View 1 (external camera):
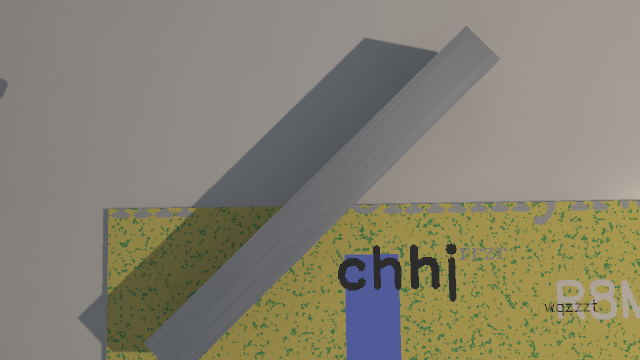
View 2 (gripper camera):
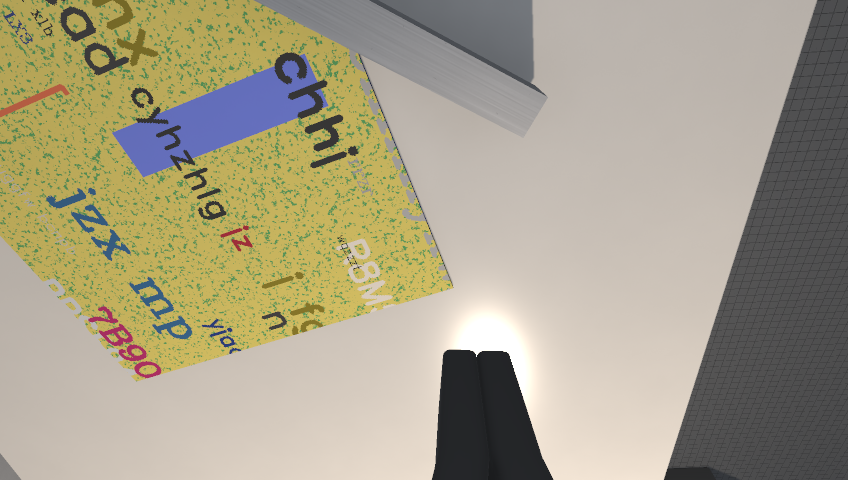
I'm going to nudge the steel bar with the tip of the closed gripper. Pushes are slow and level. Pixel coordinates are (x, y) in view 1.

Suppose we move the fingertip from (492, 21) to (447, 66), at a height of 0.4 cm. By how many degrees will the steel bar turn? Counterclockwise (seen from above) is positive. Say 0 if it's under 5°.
0
